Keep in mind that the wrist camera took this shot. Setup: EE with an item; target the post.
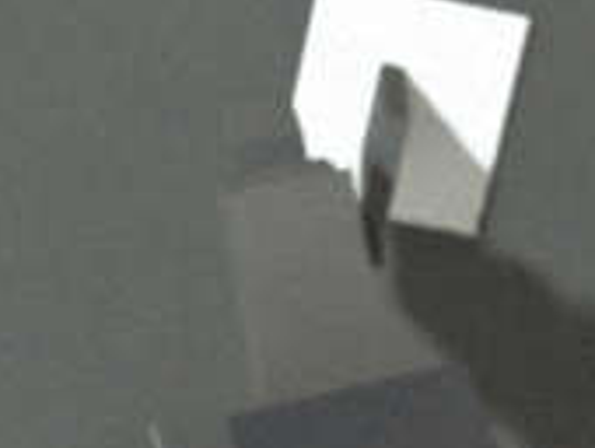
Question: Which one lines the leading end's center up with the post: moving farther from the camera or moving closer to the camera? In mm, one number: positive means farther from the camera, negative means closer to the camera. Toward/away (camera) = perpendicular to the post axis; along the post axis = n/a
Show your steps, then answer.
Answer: Leading end at (270, 172), post at (384, 172)
Gap along the axis ≈ 9.5 mm
Pushed straight on, it lands at (275, 144)
Its miss has a component of 23.4 px closer to the camera
Scale that way ≈ 7.57 px/mm
Offset = 23.4 / 7.57 = 3.1 mm
Answer: +3.1

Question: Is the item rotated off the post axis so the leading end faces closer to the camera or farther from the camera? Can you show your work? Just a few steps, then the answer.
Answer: If it were straight, the item would be seen about 22° from end-on
It's seen about 28° from end-on
Its rear end leans 28 - 22 = 6° farther from the camera, so its leading end points closer to the camera
Answer: Closer

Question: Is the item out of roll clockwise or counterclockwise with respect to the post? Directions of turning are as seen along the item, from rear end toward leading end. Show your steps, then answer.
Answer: Across its leading end, its midline runs from (236, 179) to (304, 165)
Matched to the post, that would run from (237, 168) to (303, 176)
So it's rolled about 21° counterclockwise
Answer: Counterclockwise

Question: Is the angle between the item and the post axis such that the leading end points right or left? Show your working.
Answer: Leading end at (270, 172)
30 mm back along its center line: (307, 310)
If it were straight, that would be at (252, 286)
The difference has a component of 55.8 px right
At about 10.18 px/mm, that's 55.8 / 10.18 = 5.5 mm
Its rear end leans asin(5.5 / 30) = 11° that way, so its leading end points left
Answer: Left

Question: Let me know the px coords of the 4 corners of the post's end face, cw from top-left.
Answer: (383, 115), (410, 120), (385, 228), (358, 223)

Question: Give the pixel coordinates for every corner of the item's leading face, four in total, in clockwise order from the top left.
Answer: (223, 106), (292, 92), (315, 236), (249, 250)

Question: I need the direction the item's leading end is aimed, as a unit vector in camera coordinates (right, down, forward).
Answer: [-0.20, -0.29, 0.93]

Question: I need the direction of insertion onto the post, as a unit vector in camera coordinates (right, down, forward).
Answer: [-0.03, -0.20, 0.98]
